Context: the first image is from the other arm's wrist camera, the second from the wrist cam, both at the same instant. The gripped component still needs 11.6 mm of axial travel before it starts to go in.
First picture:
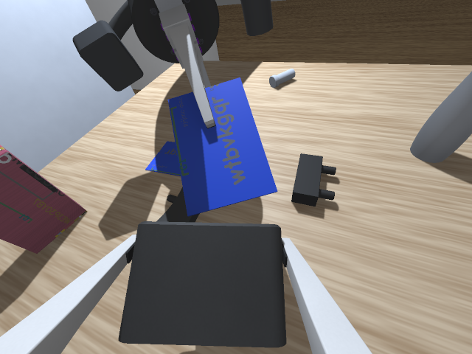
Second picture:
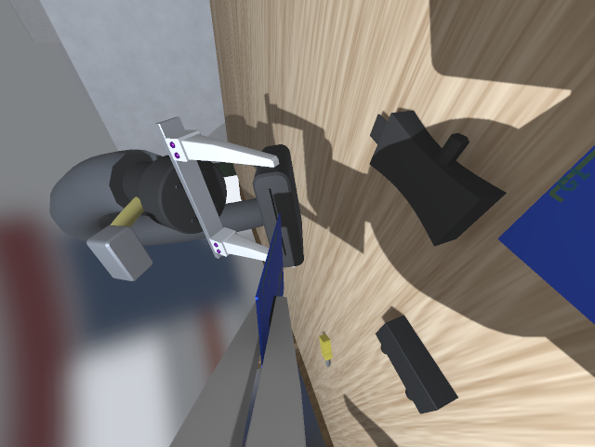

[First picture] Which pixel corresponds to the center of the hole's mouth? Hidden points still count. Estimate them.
[207, 224]
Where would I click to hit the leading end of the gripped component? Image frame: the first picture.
[232, 204]
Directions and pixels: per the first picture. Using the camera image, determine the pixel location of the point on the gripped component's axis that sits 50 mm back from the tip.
[214, 131]
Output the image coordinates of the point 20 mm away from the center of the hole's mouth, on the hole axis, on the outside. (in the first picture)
[209, 189]
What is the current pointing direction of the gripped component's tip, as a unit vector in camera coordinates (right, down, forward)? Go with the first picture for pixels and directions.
[0.24, 0.92, -0.32]
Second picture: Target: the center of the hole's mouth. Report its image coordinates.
[278, 225]
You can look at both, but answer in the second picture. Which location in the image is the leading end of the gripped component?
[281, 252]
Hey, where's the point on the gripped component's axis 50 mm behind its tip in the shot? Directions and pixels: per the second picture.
[273, 299]
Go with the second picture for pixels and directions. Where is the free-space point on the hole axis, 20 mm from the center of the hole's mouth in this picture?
[276, 244]
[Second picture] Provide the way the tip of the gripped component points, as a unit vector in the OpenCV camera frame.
[0.02, -0.34, 0.94]
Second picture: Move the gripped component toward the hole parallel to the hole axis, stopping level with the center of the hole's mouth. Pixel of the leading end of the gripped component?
[282, 241]
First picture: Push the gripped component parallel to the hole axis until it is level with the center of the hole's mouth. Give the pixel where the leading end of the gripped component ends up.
[231, 224]
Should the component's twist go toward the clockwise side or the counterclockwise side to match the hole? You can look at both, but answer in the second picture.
counterclockwise
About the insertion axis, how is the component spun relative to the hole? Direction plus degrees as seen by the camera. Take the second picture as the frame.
CW 7°
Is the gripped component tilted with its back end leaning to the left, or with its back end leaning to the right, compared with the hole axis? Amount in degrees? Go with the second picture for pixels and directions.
left, 3°
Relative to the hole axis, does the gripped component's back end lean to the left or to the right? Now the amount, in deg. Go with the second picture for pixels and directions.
left, 3°
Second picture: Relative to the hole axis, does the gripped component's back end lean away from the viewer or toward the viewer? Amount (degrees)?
toward, 15°
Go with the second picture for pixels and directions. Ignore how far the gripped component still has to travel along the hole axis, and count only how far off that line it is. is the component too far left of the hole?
no
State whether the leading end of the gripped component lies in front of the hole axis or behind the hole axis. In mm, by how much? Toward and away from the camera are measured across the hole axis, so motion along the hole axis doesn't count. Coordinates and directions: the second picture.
behind, 13.4 mm
